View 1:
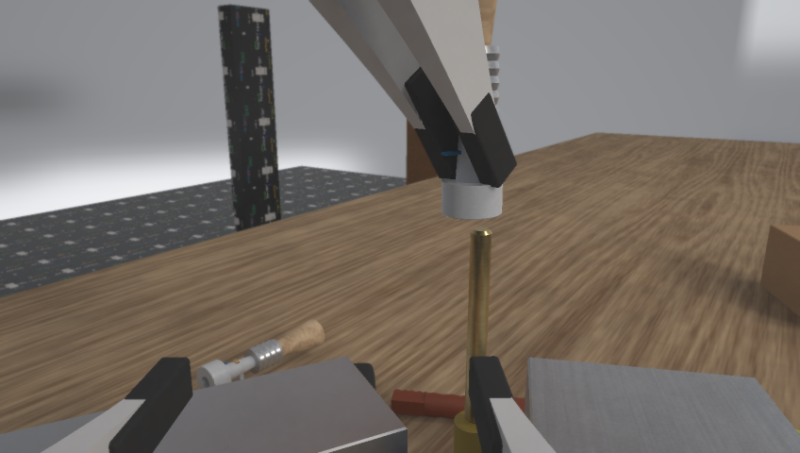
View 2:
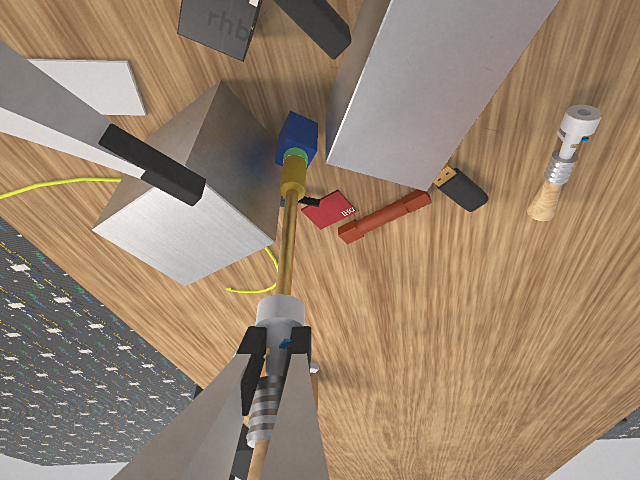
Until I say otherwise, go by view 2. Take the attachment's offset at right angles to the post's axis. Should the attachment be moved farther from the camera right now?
Yes

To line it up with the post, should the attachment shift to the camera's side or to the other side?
the other side

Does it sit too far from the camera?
No.
